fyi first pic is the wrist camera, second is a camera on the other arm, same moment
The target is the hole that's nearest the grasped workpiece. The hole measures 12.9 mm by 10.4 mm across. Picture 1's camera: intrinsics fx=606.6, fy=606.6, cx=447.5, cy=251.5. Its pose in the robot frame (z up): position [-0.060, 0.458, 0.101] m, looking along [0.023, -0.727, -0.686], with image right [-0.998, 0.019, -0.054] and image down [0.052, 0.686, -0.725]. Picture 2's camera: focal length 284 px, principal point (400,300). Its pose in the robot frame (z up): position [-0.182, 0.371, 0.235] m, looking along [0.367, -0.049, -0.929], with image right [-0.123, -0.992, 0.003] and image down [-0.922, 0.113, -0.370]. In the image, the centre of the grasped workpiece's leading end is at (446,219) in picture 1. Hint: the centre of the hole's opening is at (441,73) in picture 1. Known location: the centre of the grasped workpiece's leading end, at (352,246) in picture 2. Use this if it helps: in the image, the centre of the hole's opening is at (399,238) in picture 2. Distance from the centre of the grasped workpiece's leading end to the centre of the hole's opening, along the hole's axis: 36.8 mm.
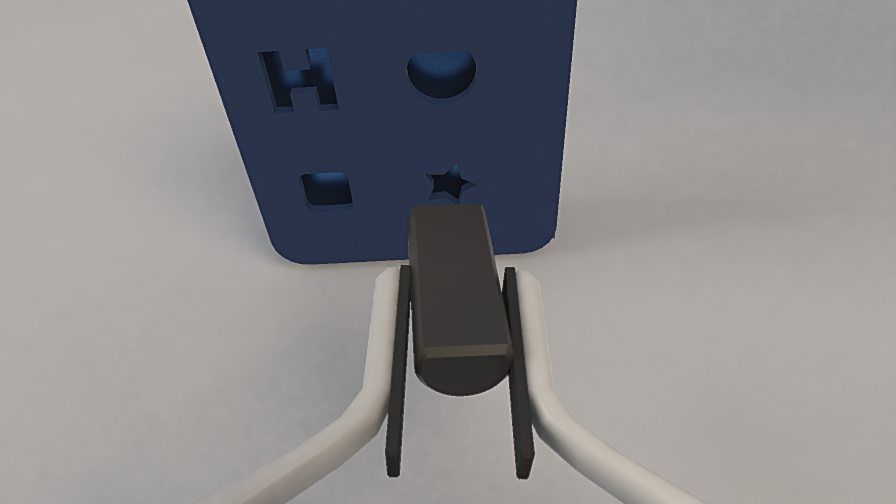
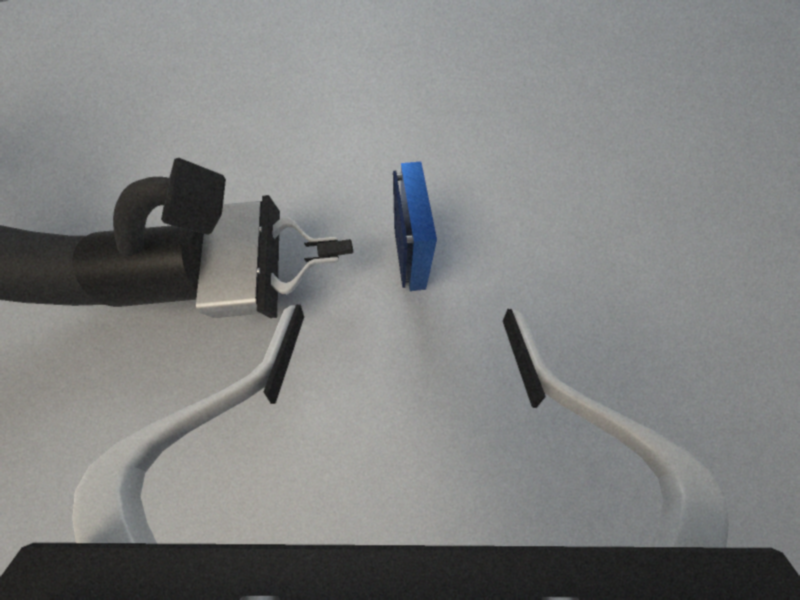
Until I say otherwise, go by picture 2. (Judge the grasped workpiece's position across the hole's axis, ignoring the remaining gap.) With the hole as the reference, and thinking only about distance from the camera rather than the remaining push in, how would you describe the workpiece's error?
Further from the camera than the target

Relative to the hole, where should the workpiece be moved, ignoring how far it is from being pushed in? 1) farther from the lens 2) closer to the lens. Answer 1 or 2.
2

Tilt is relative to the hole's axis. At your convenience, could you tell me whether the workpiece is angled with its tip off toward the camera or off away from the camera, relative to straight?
Away

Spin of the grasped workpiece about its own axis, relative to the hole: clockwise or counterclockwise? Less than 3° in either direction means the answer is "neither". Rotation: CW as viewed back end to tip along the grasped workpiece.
clockwise

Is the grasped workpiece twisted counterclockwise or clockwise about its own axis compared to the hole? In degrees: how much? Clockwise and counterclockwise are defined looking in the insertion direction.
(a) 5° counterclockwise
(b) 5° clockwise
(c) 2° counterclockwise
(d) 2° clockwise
b

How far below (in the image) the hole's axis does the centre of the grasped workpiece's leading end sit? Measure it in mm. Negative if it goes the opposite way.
2.1
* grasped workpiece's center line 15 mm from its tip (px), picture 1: (455,294)
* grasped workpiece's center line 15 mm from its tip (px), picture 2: (333,248)
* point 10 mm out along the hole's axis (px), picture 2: (386,239)
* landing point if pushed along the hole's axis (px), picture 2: (399,241)
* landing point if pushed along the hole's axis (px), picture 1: (443,92)

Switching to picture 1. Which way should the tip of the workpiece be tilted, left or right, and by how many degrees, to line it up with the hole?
Right, 3 degrees

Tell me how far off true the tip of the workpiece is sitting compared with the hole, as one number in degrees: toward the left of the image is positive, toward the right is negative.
3°
